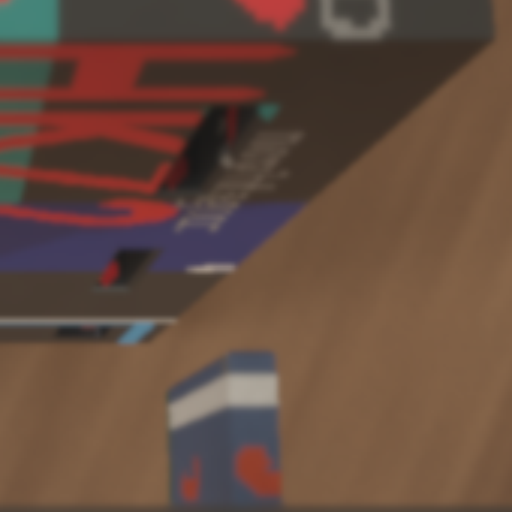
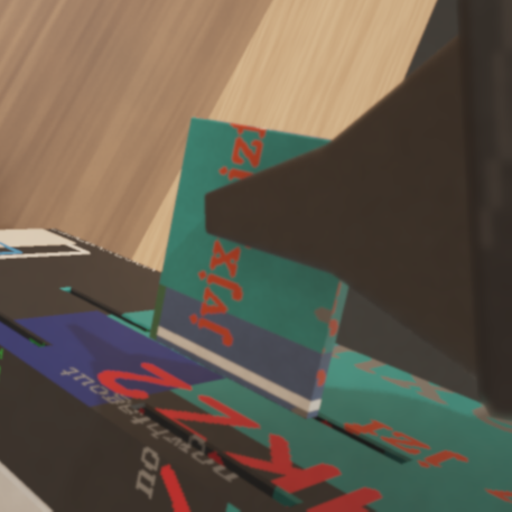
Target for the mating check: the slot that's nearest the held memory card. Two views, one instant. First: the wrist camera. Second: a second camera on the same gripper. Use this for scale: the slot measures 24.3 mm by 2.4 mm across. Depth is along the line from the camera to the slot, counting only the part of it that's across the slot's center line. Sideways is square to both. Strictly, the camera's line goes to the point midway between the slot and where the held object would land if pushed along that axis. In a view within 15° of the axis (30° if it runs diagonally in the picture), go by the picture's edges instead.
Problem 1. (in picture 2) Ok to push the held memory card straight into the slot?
Yes. It's lined up and straight, so slide it straight in.
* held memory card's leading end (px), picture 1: (213, 371)
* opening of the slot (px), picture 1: (207, 157)
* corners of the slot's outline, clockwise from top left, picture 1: (216, 107), (270, 107), (200, 196), (158, 196)
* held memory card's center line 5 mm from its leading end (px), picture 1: (217, 474)
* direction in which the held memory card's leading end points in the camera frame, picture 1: [0.00, -0.96, 0.27]
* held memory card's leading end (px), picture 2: (224, 373)
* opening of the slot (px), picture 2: (207, 448)
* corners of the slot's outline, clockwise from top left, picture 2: (133, 406), (145, 404), (298, 500), (286, 505)
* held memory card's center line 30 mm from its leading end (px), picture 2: (272, 146)
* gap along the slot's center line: 11 mm
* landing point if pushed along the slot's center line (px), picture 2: (208, 448)
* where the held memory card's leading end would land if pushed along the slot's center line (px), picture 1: (205, 157)
